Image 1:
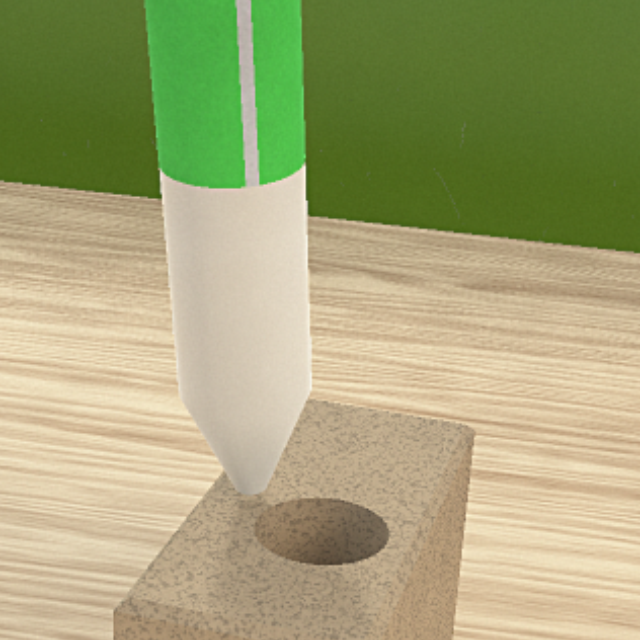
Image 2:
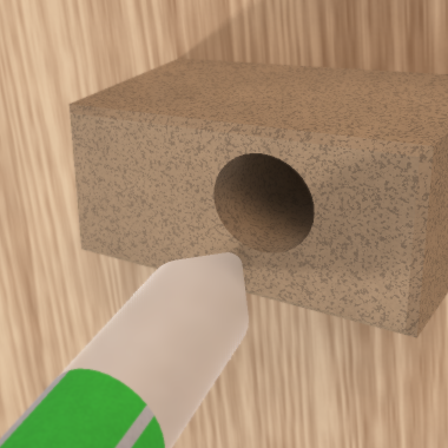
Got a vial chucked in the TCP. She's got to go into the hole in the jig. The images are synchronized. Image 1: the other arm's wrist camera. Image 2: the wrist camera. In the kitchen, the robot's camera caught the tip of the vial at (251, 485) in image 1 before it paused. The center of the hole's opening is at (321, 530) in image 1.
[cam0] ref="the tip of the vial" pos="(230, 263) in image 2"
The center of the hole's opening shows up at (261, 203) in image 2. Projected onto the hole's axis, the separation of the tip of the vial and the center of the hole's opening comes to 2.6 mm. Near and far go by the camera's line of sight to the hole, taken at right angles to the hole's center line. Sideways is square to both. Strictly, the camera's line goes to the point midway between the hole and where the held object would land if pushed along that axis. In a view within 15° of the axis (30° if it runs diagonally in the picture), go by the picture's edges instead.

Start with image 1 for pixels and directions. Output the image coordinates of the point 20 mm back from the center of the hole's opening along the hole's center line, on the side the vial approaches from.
(328, 429)
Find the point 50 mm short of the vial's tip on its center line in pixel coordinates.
(236, 238)
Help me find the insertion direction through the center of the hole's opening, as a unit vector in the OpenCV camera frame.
[-0.07, 0.90, 0.42]
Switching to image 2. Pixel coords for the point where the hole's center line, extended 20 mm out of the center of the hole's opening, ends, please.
(219, 236)
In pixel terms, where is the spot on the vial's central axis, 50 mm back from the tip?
(137, 381)
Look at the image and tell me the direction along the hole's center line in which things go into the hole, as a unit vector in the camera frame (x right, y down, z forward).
[0.66, -0.33, 0.68]
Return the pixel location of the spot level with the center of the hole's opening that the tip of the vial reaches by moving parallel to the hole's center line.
(235, 259)
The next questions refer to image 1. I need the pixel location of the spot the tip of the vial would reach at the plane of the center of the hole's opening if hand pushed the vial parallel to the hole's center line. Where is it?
(250, 498)
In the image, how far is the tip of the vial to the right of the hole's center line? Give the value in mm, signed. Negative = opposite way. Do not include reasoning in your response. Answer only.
-13.3
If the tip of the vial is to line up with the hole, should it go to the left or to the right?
Right
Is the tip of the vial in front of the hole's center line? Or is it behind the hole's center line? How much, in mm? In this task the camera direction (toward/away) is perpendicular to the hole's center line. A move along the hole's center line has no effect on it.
Behind, 10.8 mm
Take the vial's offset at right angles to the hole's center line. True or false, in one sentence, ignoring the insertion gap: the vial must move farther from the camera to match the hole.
False, it must not move farther from the camera.
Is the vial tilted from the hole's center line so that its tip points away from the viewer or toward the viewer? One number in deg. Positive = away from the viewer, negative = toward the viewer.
6
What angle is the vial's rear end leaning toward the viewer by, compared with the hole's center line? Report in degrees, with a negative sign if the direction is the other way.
6
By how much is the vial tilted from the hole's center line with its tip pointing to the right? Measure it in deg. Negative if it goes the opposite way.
4
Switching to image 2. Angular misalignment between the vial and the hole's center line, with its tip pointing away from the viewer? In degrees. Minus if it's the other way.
3
